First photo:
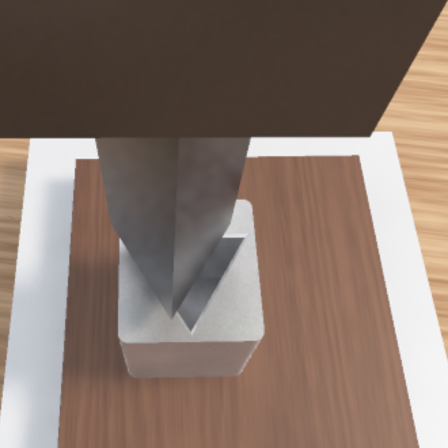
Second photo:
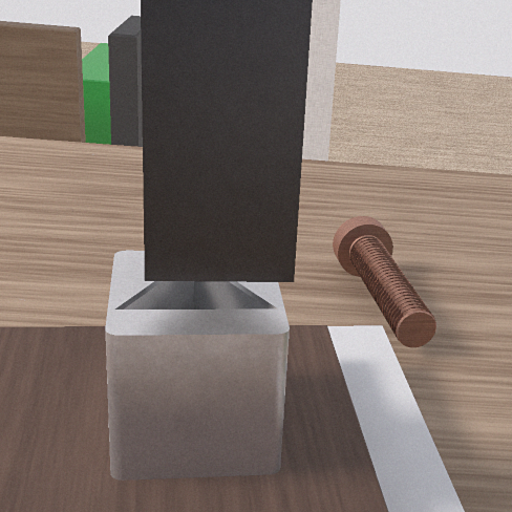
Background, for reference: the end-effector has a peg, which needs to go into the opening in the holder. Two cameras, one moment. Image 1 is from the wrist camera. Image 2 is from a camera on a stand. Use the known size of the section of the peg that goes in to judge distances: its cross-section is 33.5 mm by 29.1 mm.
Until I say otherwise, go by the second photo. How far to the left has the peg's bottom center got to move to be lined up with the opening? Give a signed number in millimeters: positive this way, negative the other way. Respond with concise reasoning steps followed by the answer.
Bottom at [218, 264], opening at [196, 289]
Gap along the axis ≈ 6.7 mm
Pushed straight in, it lands at [218, 289]
Its miss has a component of 21.7 px to the right
Scale that way ≈ 4.24 px/mm
Offset = 21.7 / 4.24 = 5.1 mm
Answer: 5.1
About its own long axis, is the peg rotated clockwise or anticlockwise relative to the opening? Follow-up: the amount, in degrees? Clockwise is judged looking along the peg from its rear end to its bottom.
1 degree clockwise
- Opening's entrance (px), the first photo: [188, 266]
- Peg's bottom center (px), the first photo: [171, 254]
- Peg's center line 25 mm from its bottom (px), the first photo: [172, 198]
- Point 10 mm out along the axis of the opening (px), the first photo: [190, 248]
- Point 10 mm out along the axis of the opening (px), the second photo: [197, 250]
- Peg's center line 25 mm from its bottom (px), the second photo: [221, 162]
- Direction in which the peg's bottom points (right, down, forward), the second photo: [-0.09, 0.89, 0.44]
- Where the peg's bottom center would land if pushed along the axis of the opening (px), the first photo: [170, 266]
